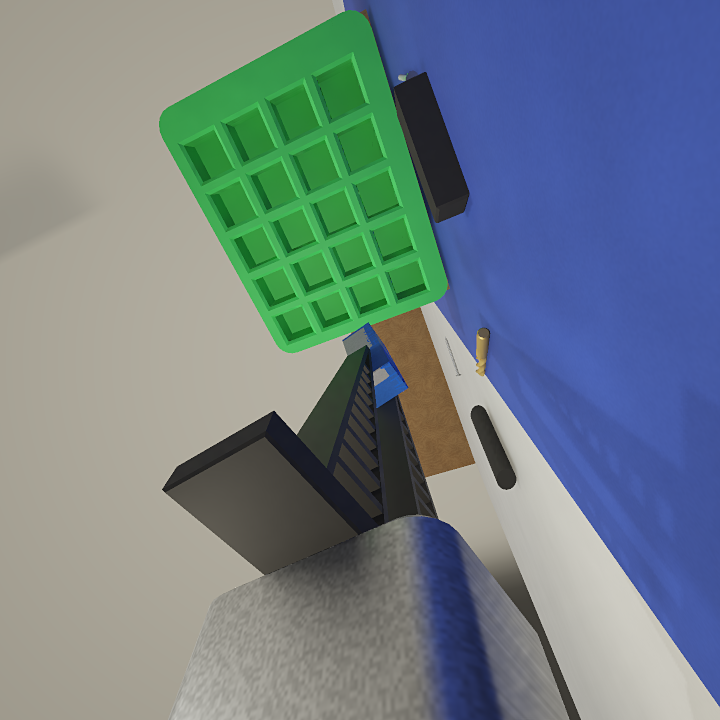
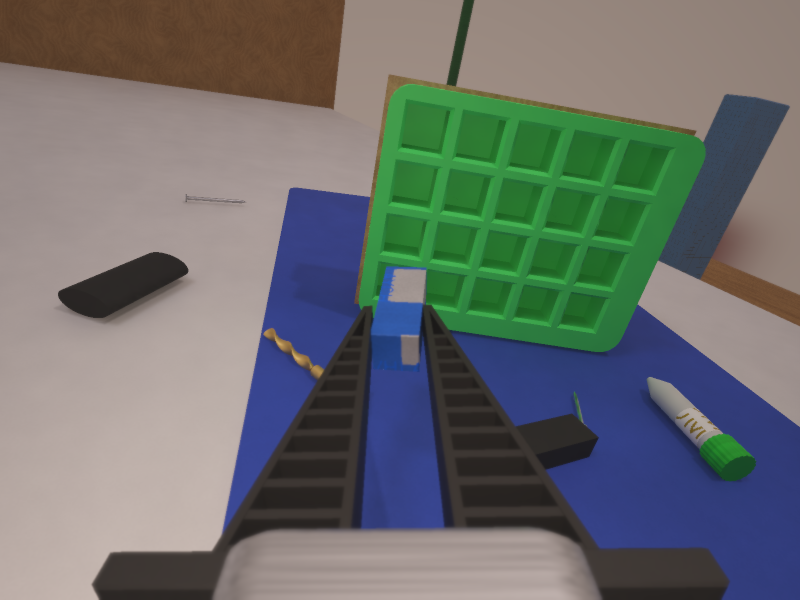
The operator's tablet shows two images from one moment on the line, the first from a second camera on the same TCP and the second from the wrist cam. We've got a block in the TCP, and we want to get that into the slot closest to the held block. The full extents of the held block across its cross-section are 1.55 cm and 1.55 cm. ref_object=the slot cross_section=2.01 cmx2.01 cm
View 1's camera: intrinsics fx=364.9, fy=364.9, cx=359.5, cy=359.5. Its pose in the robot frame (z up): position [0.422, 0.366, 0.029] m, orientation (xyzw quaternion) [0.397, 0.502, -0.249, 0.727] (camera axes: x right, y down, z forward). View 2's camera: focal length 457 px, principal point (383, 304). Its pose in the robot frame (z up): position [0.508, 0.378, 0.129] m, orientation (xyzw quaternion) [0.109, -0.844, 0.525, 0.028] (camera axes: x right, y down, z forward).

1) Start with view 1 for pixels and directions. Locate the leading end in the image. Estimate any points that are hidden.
(363, 342)

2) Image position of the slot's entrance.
(368, 296)

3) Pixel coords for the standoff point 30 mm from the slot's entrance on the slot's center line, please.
(368, 311)

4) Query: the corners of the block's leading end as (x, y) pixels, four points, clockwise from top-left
(342, 339), (368, 321), (384, 344), (359, 361)

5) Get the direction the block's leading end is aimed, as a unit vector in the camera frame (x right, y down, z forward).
[-0.18, -0.46, 0.87]

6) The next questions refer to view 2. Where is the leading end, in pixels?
(406, 283)

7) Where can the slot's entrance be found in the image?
(404, 237)

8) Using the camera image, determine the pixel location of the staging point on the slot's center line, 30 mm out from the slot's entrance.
(406, 257)

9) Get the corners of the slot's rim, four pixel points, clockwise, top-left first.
(389, 216), (427, 222), (419, 258), (383, 252)

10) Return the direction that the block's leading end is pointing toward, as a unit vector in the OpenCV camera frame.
[0.13, -0.58, 0.80]

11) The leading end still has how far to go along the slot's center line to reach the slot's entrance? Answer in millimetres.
68 mm

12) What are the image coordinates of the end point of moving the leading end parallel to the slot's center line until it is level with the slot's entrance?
(403, 230)

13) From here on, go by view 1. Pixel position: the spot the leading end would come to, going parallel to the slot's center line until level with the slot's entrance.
(364, 300)

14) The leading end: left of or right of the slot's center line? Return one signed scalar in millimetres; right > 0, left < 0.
-3

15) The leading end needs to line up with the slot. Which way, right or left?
right

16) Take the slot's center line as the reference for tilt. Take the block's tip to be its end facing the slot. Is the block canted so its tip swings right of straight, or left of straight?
Left

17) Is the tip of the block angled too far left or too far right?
Too far left

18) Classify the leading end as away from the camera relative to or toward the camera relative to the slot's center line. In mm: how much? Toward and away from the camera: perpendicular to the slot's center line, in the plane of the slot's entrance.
away, 3 mm

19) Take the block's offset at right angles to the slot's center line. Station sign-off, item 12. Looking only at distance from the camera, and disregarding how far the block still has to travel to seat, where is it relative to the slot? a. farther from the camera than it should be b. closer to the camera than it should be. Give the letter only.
a

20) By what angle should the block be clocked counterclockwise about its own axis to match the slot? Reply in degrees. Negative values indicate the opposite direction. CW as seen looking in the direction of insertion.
-11

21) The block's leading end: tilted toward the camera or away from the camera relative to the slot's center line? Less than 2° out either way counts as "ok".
ok

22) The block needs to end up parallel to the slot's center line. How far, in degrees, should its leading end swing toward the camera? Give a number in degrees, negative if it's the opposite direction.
-1

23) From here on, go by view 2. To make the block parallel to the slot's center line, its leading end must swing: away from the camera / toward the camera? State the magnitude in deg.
away, 9°

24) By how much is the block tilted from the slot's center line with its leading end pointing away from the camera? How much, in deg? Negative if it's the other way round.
-9
